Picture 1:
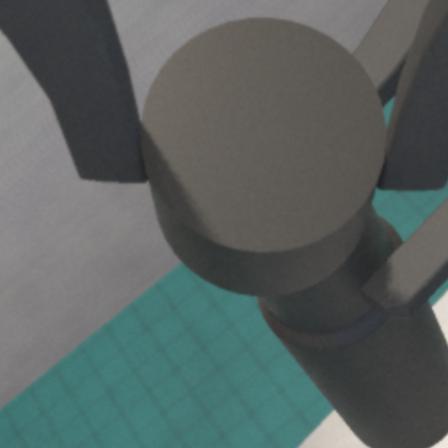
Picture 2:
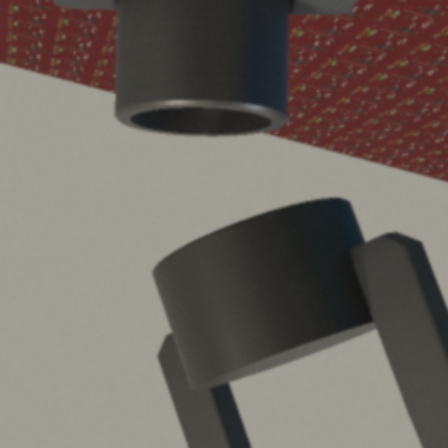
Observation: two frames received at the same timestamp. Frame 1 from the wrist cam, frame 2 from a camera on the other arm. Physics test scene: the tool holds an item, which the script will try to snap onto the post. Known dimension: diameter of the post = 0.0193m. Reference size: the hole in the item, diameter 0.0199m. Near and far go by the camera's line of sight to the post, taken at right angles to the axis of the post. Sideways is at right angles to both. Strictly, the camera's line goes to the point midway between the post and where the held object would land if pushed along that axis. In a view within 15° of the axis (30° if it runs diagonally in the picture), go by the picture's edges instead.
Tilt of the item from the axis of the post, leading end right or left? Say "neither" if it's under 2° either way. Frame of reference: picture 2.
left
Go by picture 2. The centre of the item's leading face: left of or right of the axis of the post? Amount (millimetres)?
right, 5.9 mm
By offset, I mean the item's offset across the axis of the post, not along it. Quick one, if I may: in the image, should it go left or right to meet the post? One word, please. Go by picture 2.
left
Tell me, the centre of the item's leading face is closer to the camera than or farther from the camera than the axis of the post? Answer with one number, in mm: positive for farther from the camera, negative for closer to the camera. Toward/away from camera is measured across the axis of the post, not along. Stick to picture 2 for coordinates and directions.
3.9
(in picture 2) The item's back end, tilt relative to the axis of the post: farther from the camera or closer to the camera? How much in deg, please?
closer, 7°
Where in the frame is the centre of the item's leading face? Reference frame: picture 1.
[262, 192]
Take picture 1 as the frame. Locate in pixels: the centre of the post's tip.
[283, 198]
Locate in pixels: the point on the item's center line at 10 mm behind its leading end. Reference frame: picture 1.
[263, 152]
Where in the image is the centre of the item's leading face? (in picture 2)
[250, 238]
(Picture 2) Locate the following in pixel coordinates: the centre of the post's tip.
[201, 121]
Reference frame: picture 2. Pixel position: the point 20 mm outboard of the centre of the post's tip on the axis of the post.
[197, 300]
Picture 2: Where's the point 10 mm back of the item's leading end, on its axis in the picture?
[280, 319]
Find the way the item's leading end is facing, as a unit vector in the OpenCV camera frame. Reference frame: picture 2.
[-0.33, -0.93, 0.14]
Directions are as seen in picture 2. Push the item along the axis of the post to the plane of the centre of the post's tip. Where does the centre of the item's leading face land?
[252, 129]
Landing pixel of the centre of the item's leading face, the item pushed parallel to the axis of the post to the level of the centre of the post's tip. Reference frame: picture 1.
[296, 246]
